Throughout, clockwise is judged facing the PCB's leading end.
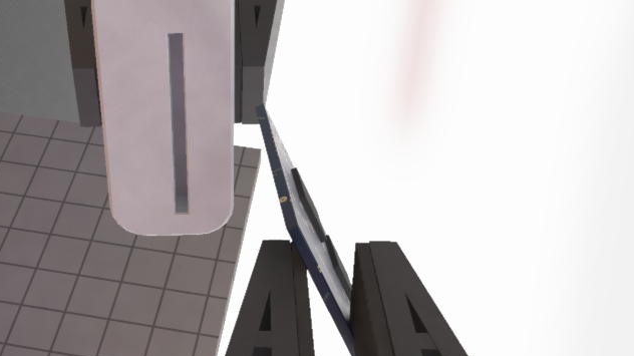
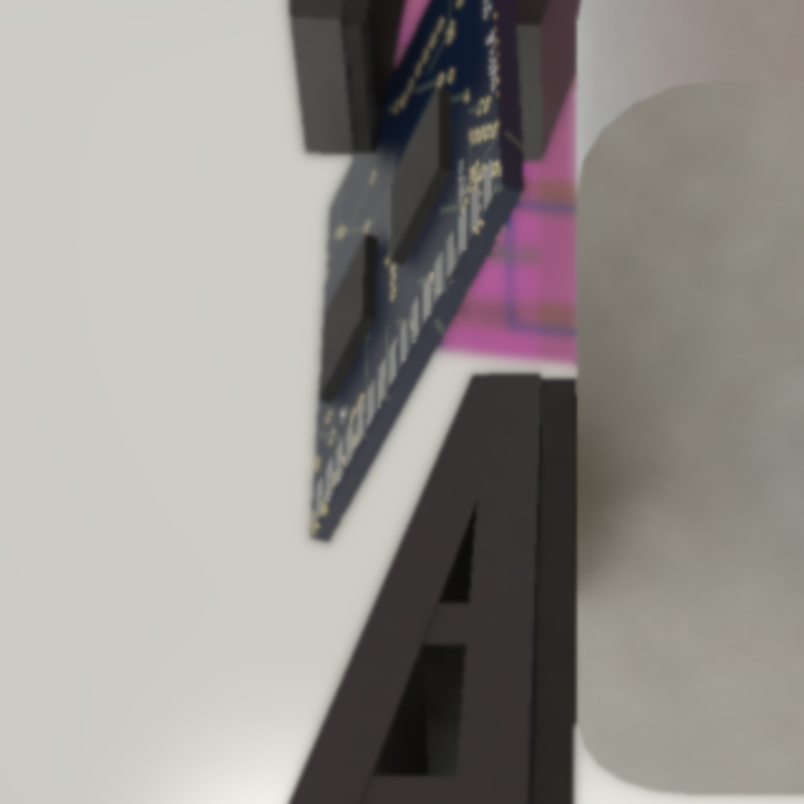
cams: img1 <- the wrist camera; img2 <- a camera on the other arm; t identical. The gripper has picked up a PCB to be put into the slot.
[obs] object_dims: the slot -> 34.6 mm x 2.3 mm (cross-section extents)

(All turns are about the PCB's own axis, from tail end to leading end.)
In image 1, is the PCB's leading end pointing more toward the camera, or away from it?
away

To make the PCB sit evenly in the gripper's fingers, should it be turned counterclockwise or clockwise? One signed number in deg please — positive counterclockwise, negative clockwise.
24

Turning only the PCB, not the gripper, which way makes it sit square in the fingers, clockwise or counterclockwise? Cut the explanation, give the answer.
counterclockwise
